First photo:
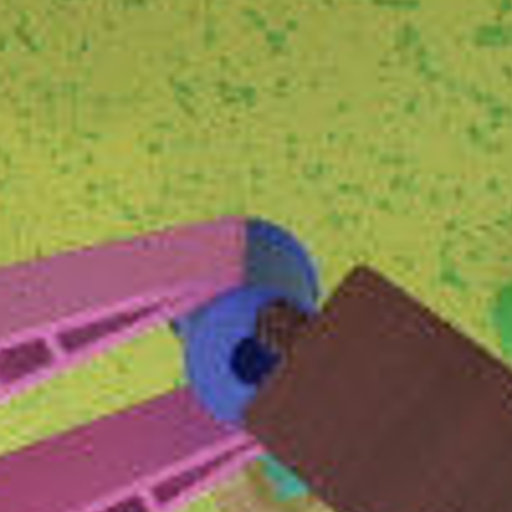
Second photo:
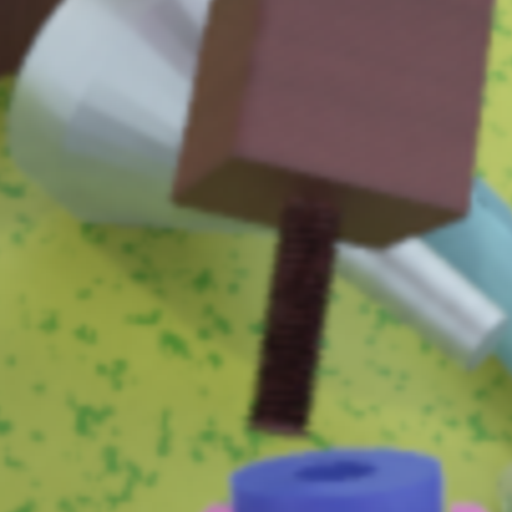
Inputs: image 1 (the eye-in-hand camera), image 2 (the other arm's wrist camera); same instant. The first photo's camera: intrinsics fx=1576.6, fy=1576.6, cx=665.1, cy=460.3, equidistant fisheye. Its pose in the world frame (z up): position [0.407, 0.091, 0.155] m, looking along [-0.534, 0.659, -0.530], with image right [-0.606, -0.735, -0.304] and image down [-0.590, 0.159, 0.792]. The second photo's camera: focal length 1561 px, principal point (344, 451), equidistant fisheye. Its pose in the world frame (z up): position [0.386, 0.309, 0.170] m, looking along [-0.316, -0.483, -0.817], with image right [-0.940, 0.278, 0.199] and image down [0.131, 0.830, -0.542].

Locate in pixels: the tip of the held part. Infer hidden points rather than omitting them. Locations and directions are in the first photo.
(273, 319)
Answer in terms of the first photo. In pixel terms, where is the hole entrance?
(257, 360)
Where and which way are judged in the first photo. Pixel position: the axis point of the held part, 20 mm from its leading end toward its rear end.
(356, 387)
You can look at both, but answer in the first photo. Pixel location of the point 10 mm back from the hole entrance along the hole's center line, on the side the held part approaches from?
(266, 393)
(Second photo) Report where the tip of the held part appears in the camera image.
(277, 433)
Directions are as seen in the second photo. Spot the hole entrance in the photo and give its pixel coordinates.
(335, 471)
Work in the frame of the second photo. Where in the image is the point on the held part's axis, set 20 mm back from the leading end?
(312, 210)
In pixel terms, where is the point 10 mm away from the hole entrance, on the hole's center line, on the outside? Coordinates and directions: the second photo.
(327, 354)
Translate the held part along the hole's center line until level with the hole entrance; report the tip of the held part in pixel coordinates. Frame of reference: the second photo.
(279, 464)
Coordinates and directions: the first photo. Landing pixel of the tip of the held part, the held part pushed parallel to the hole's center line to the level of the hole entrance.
(270, 311)
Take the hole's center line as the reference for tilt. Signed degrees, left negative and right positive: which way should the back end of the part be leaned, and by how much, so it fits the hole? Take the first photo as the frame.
-19°
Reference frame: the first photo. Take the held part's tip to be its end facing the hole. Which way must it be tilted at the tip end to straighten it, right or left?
right
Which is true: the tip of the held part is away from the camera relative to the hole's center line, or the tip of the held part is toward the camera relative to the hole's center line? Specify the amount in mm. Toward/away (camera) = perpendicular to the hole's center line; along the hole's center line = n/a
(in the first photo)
5.6 mm toward
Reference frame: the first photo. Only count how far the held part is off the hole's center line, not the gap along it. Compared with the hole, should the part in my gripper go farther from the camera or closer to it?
It should go farther from the camera.
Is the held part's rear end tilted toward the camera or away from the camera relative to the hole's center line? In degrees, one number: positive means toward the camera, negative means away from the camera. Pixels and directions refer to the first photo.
-9
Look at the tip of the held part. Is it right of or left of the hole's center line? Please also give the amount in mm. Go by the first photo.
3.1 mm right
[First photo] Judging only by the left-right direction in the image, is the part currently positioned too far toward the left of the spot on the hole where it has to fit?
No
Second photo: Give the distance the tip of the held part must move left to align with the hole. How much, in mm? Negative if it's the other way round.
-4.7
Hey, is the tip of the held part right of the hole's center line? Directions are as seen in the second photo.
No
